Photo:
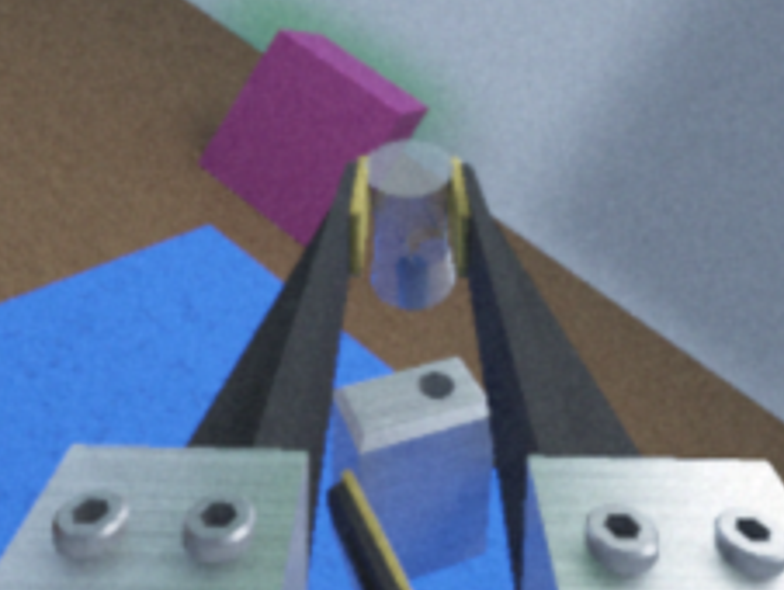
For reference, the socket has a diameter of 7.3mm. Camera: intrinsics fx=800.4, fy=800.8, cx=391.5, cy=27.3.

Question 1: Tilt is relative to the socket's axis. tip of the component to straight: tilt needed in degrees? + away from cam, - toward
-12°
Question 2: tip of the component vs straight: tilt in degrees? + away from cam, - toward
+12°
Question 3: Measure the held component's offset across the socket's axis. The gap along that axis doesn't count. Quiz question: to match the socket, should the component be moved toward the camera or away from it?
Toward it
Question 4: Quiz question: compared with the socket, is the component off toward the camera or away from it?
Away from it
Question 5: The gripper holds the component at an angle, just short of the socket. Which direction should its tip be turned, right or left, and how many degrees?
Left, 3 degrees
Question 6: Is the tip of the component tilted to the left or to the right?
The tip is tilted to the right.
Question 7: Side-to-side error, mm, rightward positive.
-5.1 mm
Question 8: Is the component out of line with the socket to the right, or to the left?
left
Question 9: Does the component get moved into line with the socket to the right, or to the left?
right
